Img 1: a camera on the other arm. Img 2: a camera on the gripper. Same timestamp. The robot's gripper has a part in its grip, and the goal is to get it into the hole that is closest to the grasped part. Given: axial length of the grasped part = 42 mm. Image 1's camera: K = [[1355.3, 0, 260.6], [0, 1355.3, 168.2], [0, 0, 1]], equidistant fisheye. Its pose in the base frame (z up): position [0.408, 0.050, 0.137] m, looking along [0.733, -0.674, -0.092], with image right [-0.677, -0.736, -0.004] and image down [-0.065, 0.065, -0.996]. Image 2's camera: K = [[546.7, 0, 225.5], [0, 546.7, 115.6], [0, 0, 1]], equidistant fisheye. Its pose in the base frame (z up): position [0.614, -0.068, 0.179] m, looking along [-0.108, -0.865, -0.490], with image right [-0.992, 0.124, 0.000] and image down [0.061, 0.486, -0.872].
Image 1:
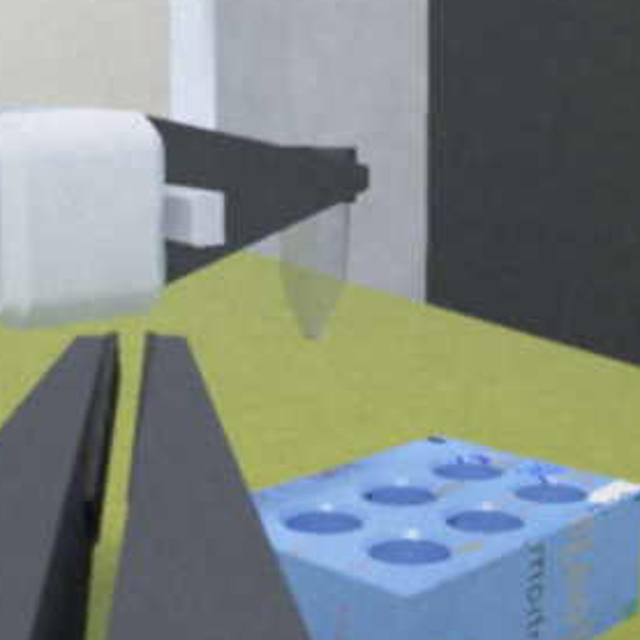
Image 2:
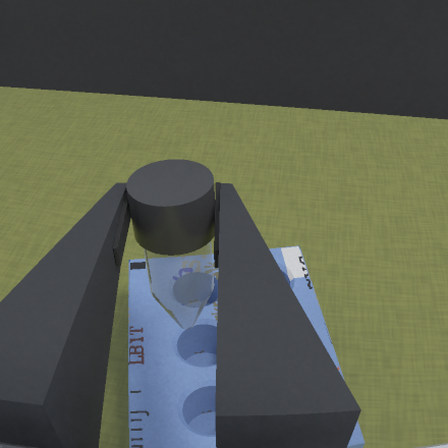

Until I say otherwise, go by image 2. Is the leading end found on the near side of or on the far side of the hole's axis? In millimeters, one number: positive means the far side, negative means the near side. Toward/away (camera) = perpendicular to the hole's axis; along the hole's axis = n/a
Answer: 1
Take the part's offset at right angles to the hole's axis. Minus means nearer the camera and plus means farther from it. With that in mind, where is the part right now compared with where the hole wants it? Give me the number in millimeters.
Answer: +1 mm
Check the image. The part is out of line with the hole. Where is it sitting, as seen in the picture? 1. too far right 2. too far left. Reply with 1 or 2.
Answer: 2
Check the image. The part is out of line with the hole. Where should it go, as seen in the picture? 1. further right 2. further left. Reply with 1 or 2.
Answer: 1
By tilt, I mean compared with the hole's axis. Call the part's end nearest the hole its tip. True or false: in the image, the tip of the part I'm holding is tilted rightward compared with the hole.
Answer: True
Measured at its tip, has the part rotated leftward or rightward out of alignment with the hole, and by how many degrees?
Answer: Rightward, 2°
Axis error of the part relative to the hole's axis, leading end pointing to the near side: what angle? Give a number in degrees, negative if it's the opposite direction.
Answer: 4
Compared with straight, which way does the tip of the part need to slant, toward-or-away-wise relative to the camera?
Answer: Away from the camera
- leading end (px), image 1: [311, 337]
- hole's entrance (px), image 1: [323, 518]
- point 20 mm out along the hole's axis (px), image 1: [324, 432]
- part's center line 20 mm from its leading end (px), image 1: [313, 245]
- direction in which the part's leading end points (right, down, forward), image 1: [-0.02, 1.00, 0.02]
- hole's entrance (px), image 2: [211, 407]
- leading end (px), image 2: [187, 323]
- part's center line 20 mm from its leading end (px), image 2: [179, 263]
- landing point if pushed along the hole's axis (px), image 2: [193, 405]
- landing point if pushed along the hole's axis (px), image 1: [310, 511]
